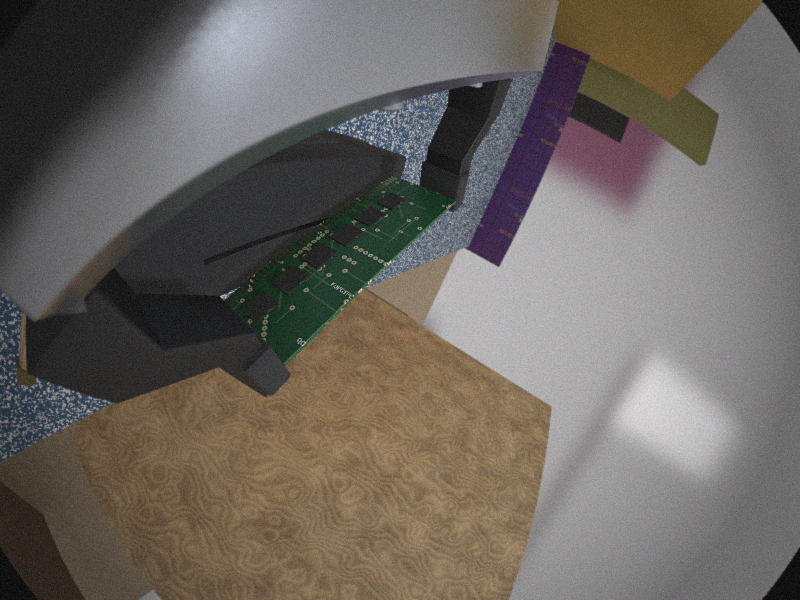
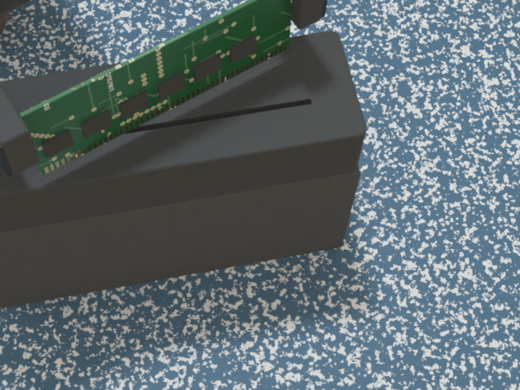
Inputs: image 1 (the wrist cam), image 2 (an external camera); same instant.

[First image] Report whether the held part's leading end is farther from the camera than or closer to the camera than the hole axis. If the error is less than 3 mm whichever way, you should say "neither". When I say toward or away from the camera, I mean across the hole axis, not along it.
neither
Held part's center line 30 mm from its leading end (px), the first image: [376, 256]
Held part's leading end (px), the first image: [319, 225]

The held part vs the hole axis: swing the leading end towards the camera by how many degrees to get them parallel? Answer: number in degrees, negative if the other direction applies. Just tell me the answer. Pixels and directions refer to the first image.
+2
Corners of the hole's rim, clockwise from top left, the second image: [37, 142], [305, 99], [306, 104], [38, 148]
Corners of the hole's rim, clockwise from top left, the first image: [209, 257], [376, 204], [375, 208], [209, 263]

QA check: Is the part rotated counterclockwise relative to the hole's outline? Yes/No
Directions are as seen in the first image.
Yes

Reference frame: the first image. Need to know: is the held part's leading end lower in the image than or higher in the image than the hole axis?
Higher

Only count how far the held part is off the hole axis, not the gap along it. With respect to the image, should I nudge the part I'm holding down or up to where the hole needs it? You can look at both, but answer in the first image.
down
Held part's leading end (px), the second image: [169, 108]
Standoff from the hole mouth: 6.2 mm
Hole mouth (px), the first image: [310, 224]
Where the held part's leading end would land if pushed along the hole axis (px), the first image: [309, 220]
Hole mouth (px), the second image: [174, 123]
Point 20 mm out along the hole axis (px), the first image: [344, 244]

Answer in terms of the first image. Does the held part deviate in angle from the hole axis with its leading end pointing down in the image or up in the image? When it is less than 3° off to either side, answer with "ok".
ok

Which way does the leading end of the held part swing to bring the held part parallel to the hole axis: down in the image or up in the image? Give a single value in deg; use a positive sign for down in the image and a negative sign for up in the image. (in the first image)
-1
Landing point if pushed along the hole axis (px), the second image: [169, 117]

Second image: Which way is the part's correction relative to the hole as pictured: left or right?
Right

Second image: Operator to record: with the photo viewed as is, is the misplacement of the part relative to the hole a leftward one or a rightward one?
Leftward

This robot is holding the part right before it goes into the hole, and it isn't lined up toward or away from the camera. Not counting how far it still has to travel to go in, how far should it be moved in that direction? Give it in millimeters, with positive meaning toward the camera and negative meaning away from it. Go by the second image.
+2.3 mm
